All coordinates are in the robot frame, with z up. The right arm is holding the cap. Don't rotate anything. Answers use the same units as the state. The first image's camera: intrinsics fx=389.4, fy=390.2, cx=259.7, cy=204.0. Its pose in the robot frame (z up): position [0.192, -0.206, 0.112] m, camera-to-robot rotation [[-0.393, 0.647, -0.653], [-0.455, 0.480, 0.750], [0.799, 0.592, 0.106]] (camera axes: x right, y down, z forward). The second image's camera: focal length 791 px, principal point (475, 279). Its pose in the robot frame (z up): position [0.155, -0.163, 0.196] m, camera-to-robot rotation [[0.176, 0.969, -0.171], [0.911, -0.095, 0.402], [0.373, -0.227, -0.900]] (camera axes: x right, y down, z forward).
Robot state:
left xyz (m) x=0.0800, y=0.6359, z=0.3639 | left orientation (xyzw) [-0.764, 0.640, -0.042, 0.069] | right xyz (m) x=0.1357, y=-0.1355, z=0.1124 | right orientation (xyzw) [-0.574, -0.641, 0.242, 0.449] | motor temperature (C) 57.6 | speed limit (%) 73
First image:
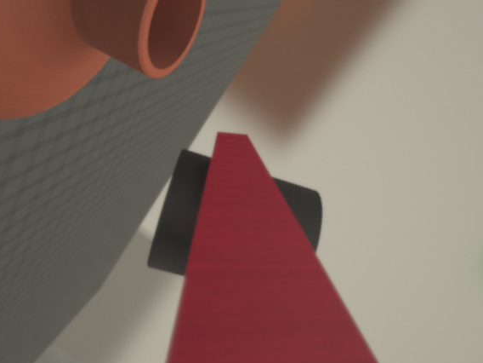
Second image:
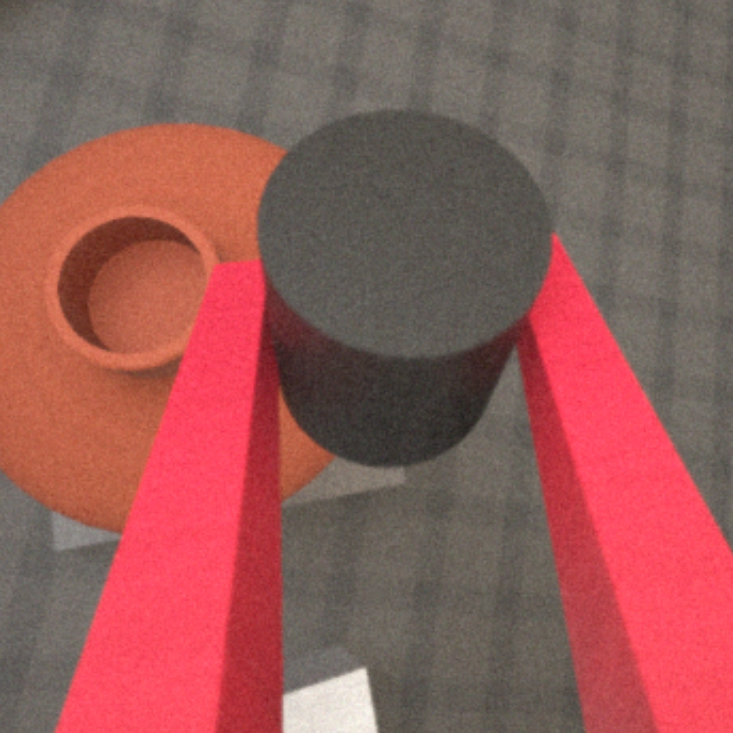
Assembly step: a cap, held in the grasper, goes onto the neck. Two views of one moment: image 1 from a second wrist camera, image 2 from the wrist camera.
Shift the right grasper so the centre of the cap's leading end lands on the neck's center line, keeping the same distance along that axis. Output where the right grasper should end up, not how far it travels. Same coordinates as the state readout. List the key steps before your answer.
Now at x=0.1357, y=-0.1355, z=0.1124
Move by x=-0.0163, y=-0.0291, z=-0.0065
x: 0.1357 - 0.0163 = 0.1194
y: -0.1355 - 0.0291 = -0.1646
z: 0.1124 - 0.0065 = 0.1059
So: x=0.1194, y=-0.1646, z=0.1059
